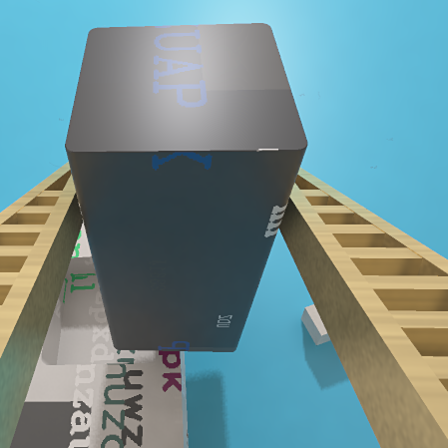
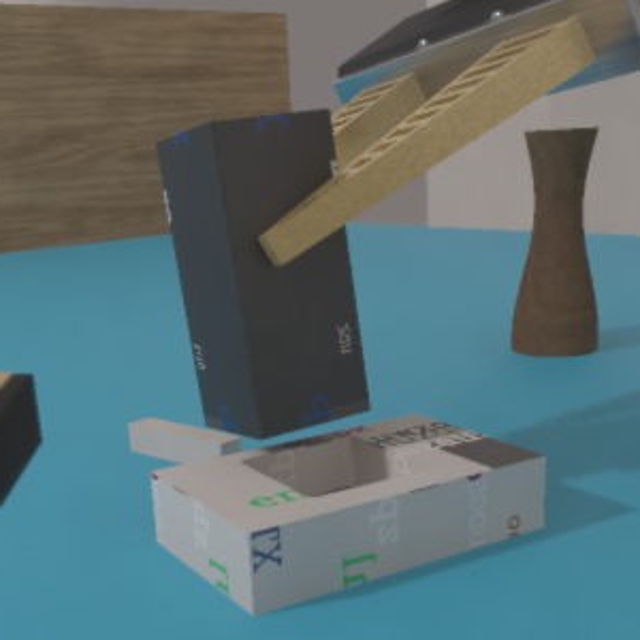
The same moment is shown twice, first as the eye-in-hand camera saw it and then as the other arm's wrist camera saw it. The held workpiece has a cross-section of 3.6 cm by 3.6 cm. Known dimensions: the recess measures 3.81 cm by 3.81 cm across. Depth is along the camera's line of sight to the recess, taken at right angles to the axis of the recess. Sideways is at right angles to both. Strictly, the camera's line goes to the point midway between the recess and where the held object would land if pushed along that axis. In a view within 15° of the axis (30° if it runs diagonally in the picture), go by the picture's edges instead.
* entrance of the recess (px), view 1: (102, 305)
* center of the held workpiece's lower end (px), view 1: (173, 294)
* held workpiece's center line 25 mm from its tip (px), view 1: (174, 251)
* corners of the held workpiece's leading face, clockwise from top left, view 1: (120, 246), (225, 246), (237, 352), (112, 350)
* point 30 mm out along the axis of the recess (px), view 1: (78, 264)
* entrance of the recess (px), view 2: (333, 464)
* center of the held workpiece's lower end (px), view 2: (286, 418)
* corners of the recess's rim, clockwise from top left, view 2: (237, 460), (352, 435), (435, 467), (310, 498)
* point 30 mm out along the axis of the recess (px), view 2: (329, 353)
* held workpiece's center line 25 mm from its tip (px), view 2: (272, 331)
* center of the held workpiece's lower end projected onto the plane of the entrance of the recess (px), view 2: (287, 442)
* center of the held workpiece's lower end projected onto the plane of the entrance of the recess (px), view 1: (175, 303)
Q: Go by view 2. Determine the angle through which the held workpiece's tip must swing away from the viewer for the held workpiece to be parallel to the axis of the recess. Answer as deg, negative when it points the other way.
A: 4
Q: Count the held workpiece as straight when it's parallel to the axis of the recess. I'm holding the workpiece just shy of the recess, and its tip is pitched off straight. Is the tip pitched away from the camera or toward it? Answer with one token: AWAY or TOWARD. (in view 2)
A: TOWARD
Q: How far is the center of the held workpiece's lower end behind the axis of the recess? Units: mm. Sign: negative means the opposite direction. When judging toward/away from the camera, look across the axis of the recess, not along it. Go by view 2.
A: 21
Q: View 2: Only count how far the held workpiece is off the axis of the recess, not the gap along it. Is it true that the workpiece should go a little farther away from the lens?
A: No
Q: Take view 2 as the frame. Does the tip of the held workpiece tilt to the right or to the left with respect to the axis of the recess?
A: right
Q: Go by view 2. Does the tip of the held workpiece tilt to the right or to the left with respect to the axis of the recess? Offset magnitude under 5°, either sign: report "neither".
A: right
